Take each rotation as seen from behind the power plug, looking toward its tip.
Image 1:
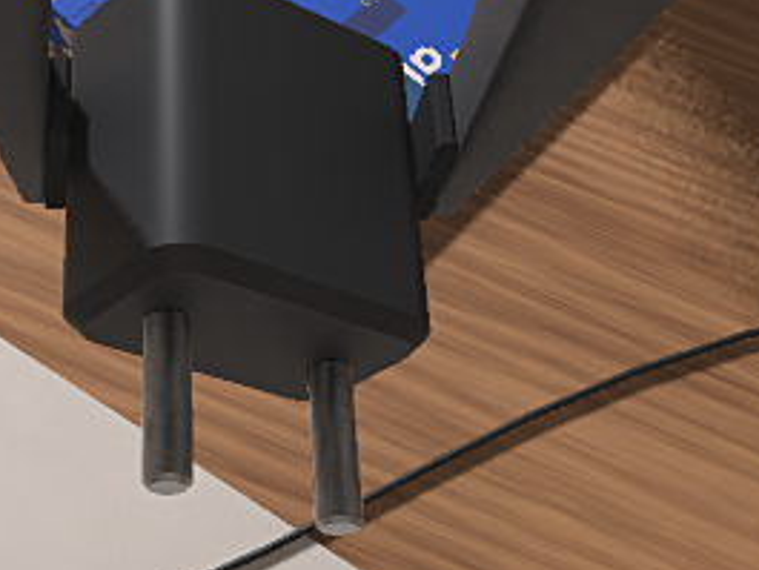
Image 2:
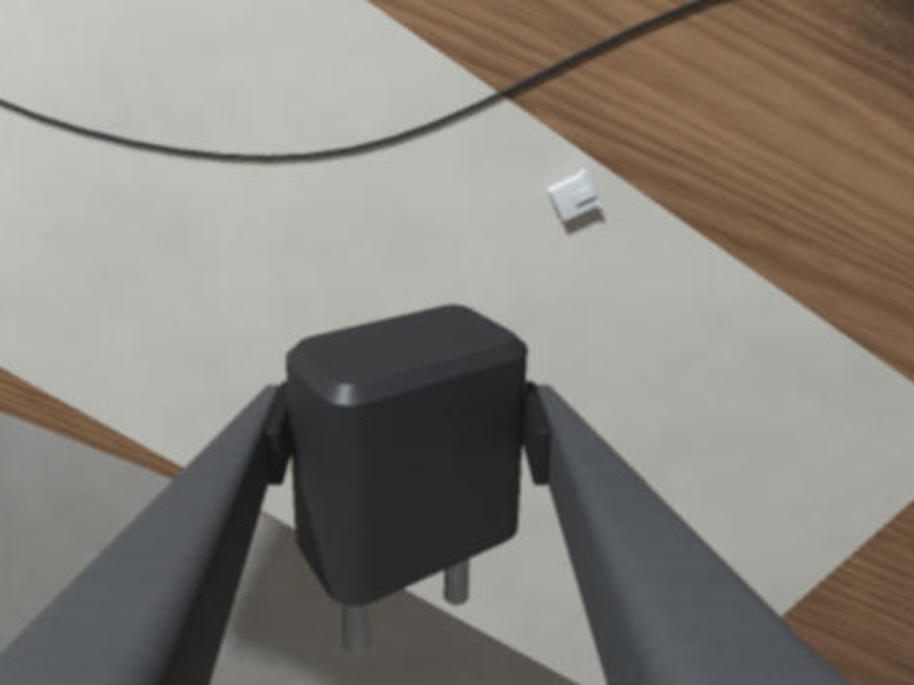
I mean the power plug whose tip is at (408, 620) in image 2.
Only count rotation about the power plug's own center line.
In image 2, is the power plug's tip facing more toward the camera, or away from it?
away
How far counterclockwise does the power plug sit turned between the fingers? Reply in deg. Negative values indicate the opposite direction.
30.9
